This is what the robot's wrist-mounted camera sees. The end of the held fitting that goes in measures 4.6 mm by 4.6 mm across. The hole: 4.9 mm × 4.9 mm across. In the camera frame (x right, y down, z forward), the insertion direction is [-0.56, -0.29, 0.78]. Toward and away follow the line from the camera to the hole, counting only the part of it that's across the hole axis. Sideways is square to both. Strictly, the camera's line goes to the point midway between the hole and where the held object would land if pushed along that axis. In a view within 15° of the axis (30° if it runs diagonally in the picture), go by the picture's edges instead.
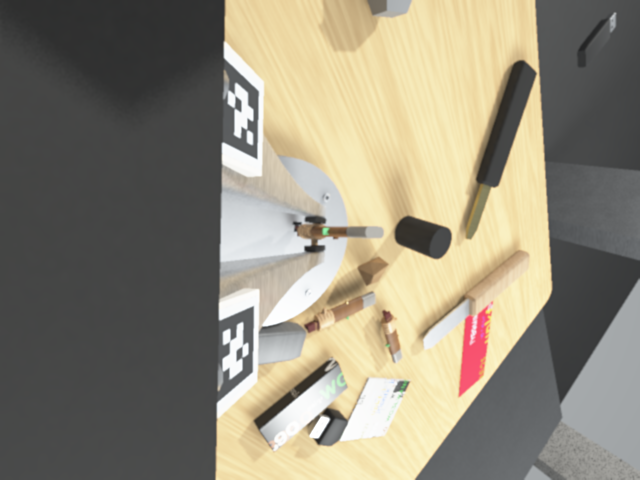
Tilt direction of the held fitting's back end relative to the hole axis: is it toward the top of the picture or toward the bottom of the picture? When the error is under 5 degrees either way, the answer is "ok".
up
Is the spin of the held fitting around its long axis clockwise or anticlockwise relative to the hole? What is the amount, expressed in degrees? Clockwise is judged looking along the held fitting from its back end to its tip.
Unclear from this view: probably between 12 degrees clockwise and 17 degrees anticlockwise. A closer look or another angle would help.
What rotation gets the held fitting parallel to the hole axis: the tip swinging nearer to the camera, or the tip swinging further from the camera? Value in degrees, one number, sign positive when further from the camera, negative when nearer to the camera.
-6
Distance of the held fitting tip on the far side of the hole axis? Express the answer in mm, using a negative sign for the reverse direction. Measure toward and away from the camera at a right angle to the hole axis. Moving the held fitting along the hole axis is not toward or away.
0.6
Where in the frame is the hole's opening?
x=296, y=226
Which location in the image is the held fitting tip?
x=298, y=231
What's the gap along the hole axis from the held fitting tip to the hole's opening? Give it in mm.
2.4 mm
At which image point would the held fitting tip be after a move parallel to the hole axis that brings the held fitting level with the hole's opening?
x=296, y=229
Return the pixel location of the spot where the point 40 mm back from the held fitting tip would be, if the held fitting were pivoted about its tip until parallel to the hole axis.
x=354, y=260
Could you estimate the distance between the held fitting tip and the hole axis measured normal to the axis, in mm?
1.5 mm
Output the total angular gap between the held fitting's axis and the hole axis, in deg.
15 degrees
